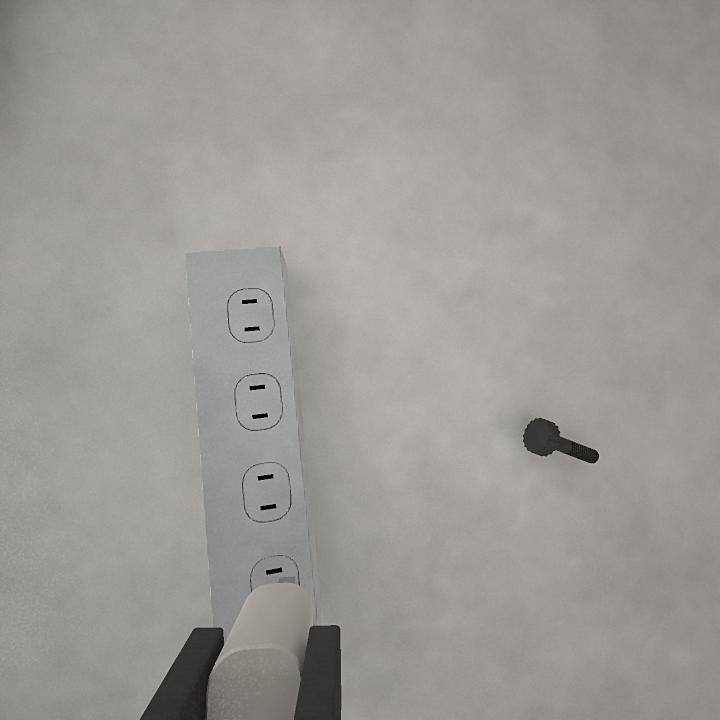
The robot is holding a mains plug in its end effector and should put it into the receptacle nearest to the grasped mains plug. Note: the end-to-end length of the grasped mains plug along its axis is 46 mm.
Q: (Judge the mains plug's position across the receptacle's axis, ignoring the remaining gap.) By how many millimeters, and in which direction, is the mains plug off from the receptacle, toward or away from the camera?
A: 2.9 mm toward the camera
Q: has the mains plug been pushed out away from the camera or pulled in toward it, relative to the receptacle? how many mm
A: pulled in toward the camera, 2.9 mm
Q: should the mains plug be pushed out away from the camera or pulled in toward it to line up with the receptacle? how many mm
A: pushed out away from the camera, 2.9 mm
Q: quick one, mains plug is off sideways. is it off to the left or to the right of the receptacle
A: to the right
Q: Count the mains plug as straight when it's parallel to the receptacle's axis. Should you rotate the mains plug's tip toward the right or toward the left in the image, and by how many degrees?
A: Toward the left, 2.9°
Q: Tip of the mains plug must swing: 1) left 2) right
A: 1
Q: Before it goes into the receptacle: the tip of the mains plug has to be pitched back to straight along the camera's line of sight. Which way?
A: Toward the lens
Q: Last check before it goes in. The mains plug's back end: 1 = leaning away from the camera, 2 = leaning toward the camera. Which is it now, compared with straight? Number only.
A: 2
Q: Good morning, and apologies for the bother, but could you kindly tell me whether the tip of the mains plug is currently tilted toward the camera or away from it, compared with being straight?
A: Away
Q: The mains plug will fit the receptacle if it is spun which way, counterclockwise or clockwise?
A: counterclockwise
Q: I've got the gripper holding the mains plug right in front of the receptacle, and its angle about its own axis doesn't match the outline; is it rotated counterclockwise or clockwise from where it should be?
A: It's rotated 6.3° clockwise from where it should be.
